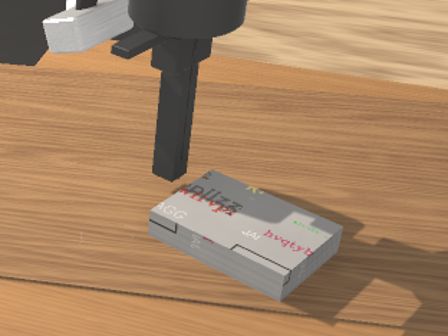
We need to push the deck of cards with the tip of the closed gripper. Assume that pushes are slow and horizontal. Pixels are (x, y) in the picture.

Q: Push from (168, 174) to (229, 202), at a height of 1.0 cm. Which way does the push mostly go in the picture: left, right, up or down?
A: right

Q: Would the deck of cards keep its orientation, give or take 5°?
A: No.
